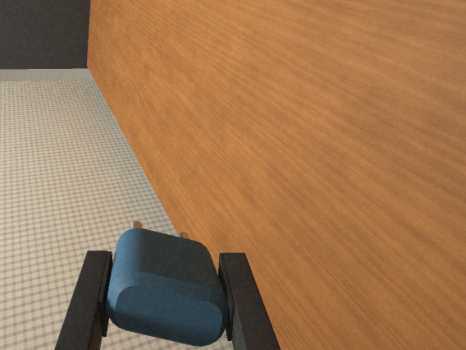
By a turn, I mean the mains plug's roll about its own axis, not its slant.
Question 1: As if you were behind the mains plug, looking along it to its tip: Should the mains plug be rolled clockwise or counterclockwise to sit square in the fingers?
counterclockwise
